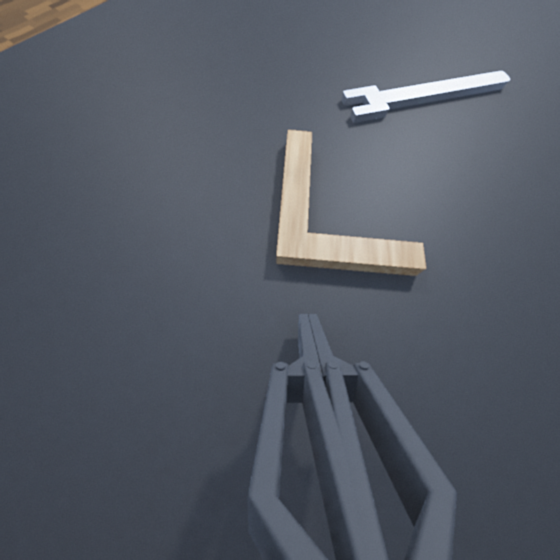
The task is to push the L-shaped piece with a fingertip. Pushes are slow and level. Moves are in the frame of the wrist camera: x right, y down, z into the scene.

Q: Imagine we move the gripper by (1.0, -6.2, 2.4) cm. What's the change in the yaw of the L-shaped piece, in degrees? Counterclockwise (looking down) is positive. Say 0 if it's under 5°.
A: 0
